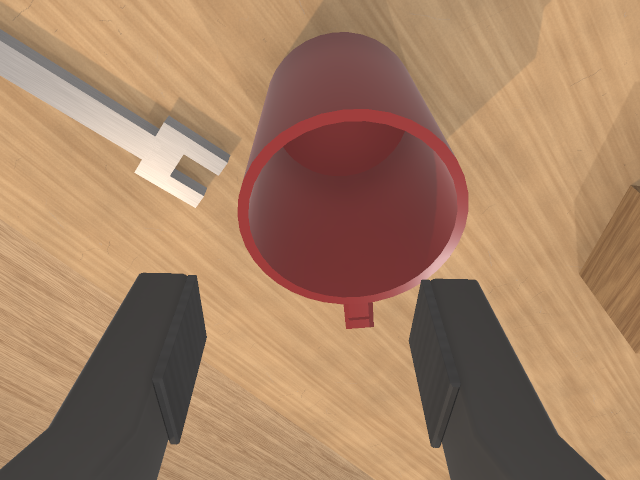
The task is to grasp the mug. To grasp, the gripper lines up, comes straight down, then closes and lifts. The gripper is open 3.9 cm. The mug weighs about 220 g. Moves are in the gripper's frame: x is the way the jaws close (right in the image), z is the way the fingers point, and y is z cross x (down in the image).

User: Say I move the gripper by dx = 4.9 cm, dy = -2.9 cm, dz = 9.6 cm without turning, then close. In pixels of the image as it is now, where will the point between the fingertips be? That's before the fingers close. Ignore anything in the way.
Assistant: [468, 33]

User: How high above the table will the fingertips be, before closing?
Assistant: 6.5 cm

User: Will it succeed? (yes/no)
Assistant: no

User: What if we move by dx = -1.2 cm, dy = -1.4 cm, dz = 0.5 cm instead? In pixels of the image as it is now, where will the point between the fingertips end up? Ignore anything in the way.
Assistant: [244, 229]
